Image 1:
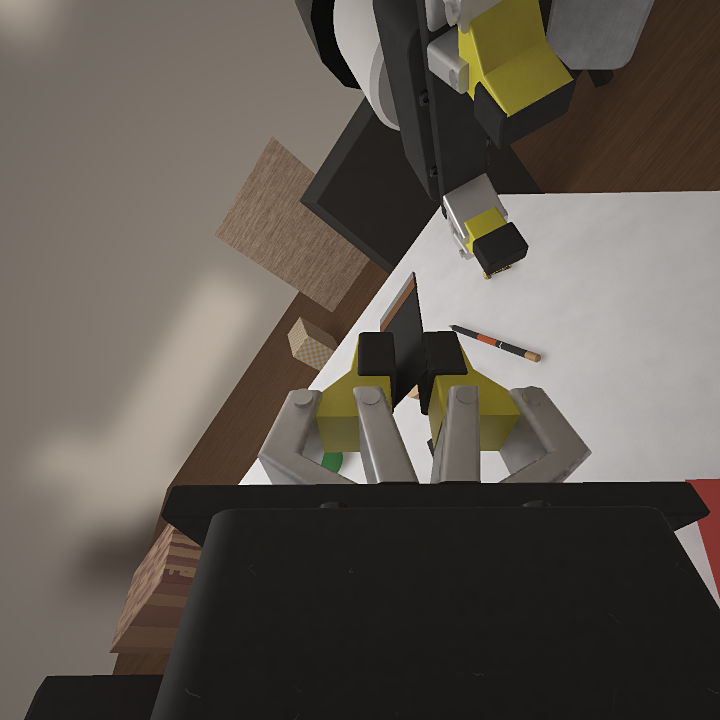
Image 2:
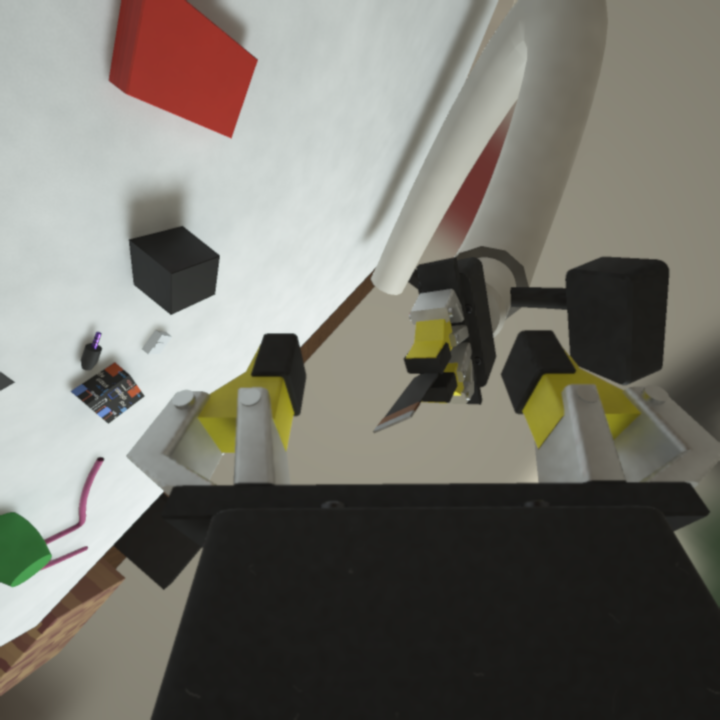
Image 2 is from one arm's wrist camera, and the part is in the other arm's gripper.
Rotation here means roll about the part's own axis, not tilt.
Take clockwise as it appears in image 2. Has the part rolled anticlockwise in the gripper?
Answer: Yes

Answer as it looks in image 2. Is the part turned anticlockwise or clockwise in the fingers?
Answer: Anticlockwise

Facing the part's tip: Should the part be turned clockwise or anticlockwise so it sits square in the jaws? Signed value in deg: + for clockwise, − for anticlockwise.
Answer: 27
